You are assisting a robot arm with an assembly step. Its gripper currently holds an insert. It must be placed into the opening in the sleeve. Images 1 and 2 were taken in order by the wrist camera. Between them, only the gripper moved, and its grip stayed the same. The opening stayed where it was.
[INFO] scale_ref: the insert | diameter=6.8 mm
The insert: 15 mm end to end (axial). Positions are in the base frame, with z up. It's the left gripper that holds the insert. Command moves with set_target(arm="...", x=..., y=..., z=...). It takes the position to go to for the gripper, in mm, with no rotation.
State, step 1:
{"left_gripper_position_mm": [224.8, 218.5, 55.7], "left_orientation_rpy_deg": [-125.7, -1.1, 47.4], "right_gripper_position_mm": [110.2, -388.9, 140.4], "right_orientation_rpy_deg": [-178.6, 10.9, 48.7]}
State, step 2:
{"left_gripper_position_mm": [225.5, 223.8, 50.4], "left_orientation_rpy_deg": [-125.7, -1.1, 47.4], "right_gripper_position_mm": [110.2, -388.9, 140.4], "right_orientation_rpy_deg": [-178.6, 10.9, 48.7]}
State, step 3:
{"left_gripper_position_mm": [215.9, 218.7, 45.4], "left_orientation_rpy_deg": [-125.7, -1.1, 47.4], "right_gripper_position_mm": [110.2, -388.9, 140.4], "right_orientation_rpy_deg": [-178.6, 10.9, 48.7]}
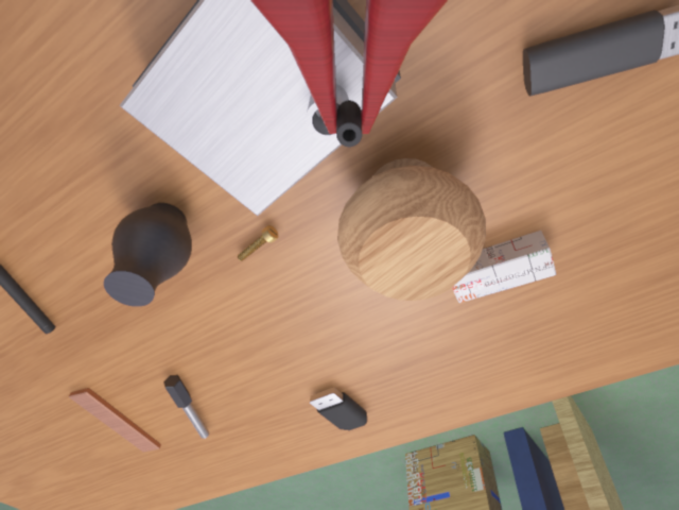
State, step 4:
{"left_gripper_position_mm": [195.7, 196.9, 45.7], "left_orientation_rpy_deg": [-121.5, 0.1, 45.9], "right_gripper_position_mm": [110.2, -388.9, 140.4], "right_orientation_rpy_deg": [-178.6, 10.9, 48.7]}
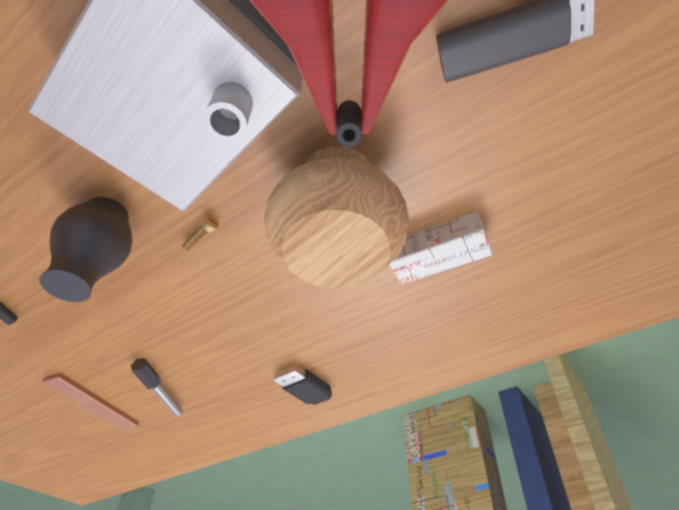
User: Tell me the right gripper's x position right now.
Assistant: 110.2

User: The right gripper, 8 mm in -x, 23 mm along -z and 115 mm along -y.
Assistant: set_target(arm="right", x=102.2, y=-503.9, z=117.4)

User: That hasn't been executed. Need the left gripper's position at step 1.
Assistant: [224.8, 218.5, 55.7]
